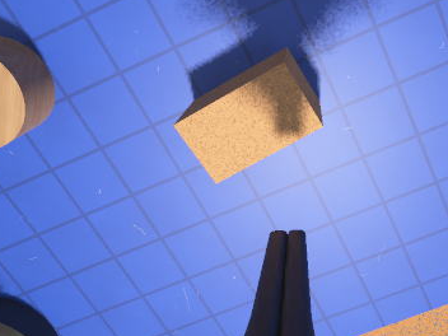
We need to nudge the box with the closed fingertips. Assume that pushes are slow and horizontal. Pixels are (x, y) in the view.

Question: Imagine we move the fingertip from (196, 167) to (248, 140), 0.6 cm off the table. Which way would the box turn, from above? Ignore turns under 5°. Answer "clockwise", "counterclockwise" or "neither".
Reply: counterclockwise
